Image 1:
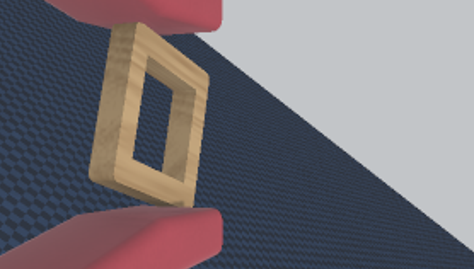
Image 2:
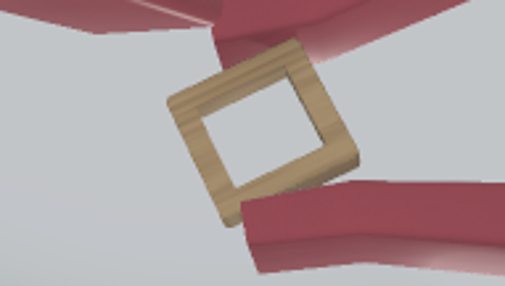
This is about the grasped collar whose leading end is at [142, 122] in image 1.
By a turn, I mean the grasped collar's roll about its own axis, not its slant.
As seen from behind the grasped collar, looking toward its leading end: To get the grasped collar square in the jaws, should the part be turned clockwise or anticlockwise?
Anticlockwise

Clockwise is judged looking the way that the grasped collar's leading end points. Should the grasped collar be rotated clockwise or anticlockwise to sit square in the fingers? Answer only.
Anticlockwise

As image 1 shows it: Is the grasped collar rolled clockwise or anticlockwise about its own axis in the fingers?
Clockwise

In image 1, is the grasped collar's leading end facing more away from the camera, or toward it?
Away
